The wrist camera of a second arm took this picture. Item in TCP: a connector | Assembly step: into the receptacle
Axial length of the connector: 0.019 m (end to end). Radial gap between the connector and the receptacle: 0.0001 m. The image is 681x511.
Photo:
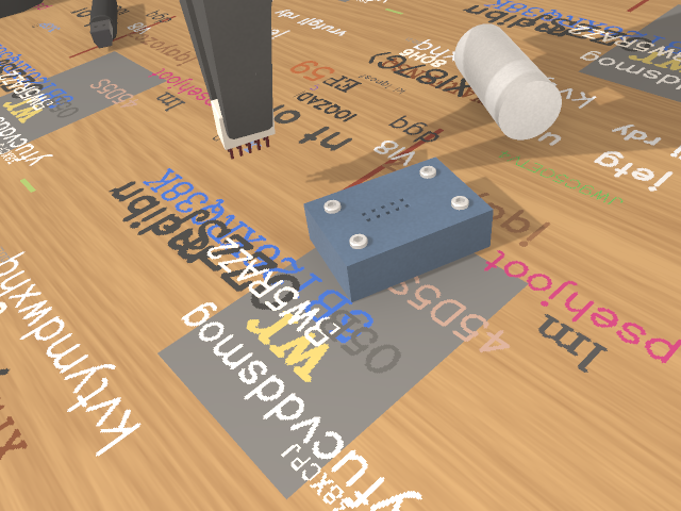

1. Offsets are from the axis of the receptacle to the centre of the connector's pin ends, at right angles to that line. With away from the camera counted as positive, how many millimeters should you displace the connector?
-31.2 mm
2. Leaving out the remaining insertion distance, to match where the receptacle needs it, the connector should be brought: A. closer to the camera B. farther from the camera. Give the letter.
A
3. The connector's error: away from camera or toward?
Away from the camera.
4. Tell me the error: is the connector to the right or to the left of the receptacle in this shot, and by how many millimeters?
To the left, 31.8 millimeters
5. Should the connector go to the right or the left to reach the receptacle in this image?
The right
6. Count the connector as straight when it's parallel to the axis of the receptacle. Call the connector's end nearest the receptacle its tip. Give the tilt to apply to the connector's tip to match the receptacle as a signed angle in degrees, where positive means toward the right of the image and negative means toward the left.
+5.7°
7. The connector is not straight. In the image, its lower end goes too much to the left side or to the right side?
left
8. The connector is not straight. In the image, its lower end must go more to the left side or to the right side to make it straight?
right
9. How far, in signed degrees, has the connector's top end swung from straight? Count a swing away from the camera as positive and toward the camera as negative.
-21.3°
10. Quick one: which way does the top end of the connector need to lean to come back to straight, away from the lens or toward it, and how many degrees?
Away from the lens, 21.3°
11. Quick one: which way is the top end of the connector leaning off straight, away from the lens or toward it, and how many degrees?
Toward the lens, 21.3°
